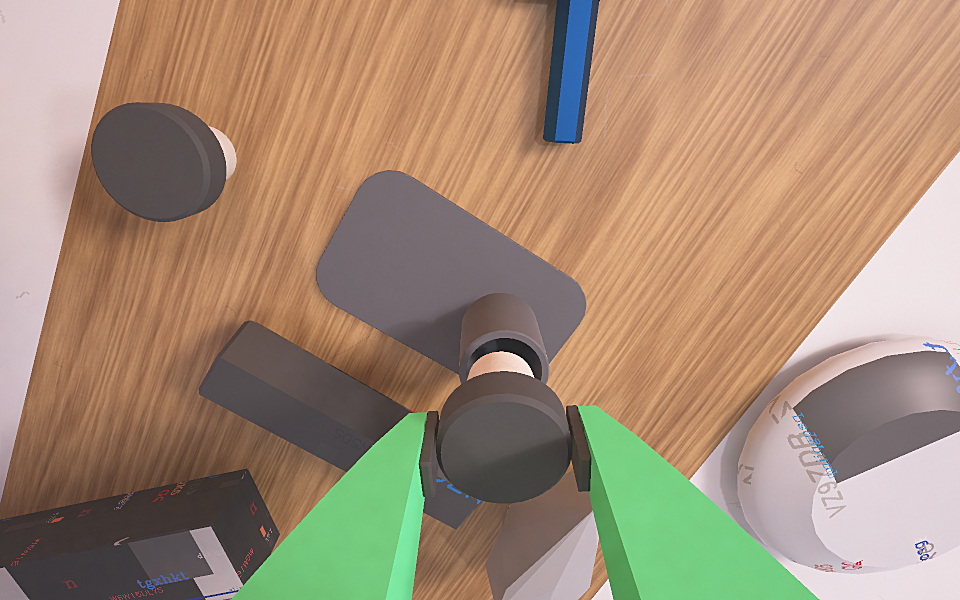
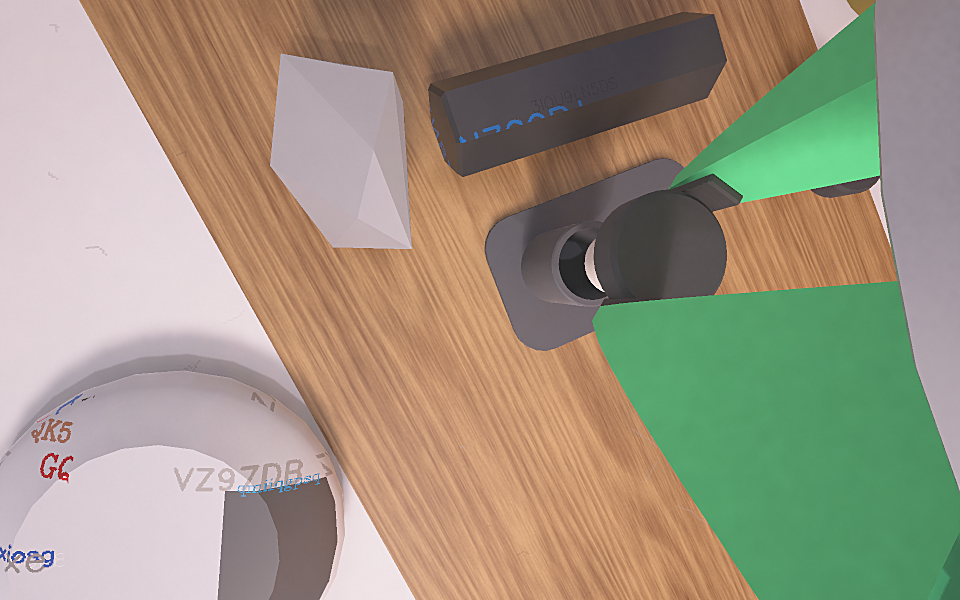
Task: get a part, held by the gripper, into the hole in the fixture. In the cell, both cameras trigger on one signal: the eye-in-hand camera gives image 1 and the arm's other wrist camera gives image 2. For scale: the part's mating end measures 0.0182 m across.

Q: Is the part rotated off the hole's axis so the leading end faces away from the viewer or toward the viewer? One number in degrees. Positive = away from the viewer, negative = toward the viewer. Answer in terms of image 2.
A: 1
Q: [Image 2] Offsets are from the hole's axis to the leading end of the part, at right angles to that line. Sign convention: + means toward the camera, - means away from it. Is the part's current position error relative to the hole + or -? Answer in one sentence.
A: The error is -.
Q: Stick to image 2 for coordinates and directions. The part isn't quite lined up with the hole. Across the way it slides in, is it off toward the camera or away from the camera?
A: away
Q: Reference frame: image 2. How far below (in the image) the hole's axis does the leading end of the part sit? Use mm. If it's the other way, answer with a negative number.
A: 0.2
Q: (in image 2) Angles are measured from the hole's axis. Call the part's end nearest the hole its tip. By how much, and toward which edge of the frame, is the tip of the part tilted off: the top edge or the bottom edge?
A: 2° toward the bottom edge
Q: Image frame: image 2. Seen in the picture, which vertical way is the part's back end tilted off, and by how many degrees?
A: Up, 2°
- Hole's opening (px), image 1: [504, 372]
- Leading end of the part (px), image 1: [500, 380]
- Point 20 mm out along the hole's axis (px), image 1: [509, 418]
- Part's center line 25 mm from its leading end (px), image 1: [504, 451]
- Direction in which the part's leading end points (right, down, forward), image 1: [0.02, -0.39, 0.92]
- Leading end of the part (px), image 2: [613, 263]
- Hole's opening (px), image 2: [592, 263]
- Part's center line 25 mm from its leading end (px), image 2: [670, 253]
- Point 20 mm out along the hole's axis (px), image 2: [631, 260]
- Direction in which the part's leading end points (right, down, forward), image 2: [-0.19, 0.00, 0.98]
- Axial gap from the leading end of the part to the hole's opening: 7.0 mm
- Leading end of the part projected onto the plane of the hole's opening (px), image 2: [600, 264]
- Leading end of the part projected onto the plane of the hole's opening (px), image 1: [499, 365]
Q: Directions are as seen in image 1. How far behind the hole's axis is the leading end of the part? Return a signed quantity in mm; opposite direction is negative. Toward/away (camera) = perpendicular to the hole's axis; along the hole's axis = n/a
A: -1.9
